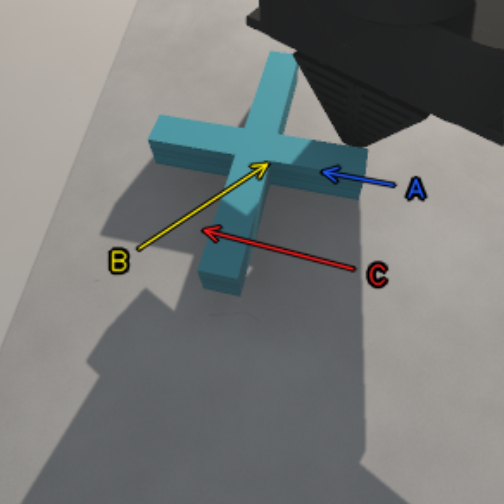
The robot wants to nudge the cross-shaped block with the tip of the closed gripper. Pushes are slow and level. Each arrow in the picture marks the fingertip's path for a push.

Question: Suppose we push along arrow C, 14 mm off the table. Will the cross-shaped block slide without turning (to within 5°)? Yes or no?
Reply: No
